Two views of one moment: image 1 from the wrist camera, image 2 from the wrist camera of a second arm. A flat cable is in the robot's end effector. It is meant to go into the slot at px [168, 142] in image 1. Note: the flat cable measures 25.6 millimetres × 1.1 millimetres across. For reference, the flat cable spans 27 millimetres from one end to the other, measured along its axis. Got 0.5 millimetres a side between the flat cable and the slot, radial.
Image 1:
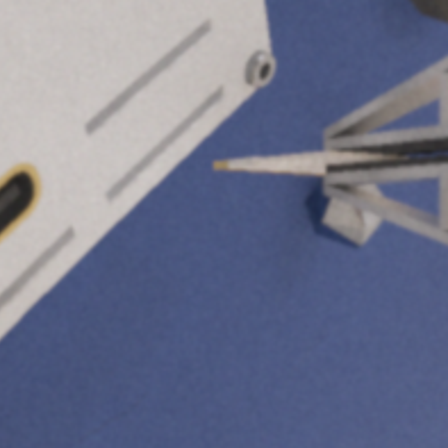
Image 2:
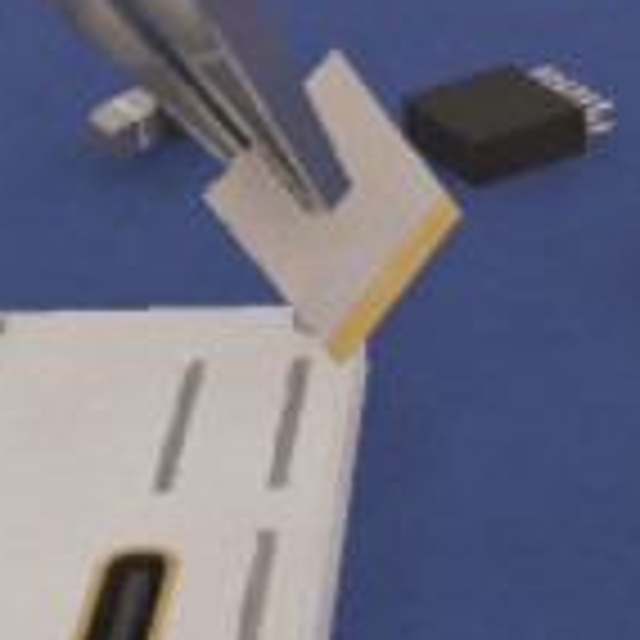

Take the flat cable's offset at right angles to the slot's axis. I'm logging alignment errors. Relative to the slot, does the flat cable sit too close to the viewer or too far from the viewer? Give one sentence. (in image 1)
It sits too far from the viewer.
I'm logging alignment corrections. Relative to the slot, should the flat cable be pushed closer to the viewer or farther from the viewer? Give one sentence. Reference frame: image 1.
It should be pushed closer to the viewer.
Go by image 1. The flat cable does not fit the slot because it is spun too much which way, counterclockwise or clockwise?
clockwise
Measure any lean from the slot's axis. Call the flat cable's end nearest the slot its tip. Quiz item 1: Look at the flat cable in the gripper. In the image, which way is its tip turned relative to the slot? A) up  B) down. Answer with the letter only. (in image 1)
B
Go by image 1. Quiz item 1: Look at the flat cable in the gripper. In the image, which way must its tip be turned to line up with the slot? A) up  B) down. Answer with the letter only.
A
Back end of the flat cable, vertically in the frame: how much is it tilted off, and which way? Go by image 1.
17°, up
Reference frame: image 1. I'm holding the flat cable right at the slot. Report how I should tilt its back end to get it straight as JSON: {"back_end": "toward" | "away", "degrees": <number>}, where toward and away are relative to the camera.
{"back_end": "away", "degrees": 28}
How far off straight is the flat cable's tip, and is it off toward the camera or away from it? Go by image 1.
28°, away from the camera
